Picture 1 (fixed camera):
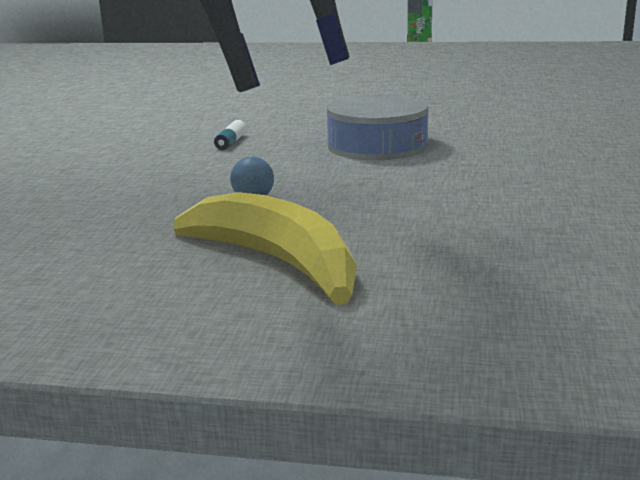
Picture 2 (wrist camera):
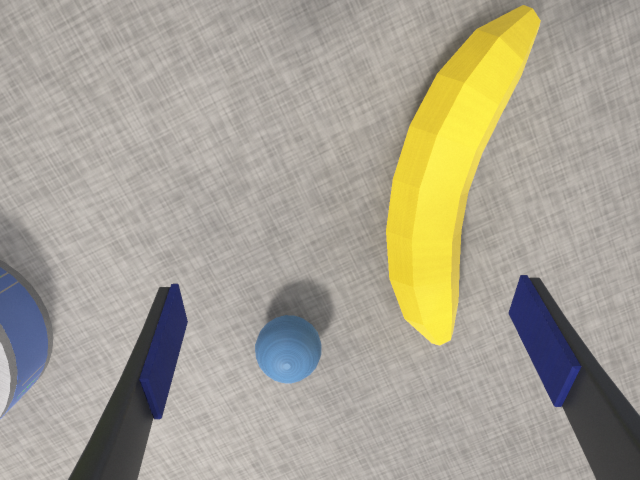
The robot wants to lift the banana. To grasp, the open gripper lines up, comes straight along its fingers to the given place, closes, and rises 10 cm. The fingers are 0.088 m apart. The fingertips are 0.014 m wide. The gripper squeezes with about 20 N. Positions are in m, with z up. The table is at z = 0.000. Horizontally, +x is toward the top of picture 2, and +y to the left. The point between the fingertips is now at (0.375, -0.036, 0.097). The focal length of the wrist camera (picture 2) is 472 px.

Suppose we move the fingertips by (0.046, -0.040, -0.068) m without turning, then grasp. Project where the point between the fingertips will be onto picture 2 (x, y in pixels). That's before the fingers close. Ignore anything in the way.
(442, 112)

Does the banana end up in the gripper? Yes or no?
No
